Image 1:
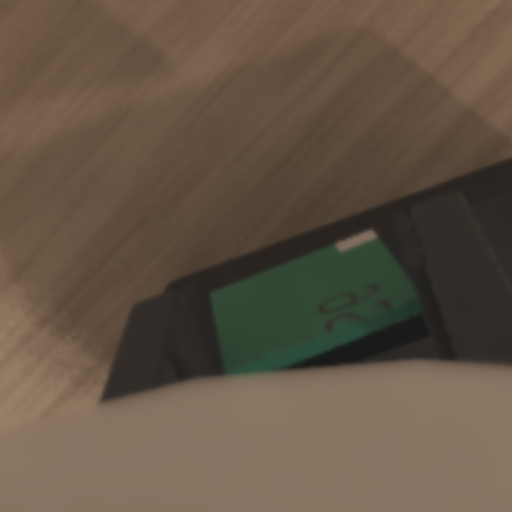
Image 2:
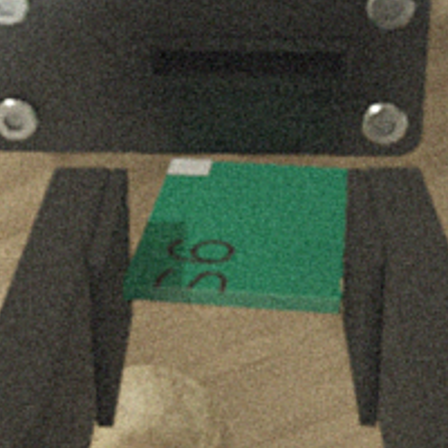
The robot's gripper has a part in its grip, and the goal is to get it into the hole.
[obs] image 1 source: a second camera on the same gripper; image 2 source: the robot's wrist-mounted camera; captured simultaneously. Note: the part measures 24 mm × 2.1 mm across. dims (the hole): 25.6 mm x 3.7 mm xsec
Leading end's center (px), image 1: (293, 267)
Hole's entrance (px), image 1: (341, 354)
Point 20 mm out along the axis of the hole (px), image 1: (352, 412)
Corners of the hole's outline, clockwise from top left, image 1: (252, 373), (422, 312), (430, 335), (261, 395)
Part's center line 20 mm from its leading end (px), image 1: (312, 310)
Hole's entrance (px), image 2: (247, 64)
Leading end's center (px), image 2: (259, 169)
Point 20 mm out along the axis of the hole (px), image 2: (244, 123)
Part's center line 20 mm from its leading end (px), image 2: (242, 243)
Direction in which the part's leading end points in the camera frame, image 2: [0.11, -0.33, 0.94]
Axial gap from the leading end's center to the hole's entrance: 1.3 mm
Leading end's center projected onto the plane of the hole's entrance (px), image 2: (259, 165)
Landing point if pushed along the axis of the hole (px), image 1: (293, 264)
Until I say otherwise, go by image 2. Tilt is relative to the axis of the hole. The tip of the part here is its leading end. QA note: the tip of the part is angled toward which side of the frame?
Right
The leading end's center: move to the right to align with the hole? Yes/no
No
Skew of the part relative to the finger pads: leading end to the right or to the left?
Right
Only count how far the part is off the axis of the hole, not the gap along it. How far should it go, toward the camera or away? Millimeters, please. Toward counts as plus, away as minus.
+14.9 mm
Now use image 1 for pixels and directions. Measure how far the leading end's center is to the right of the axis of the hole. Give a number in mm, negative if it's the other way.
-4.9
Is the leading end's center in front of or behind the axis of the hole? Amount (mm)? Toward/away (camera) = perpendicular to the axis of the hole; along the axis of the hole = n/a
14.2 mm in front
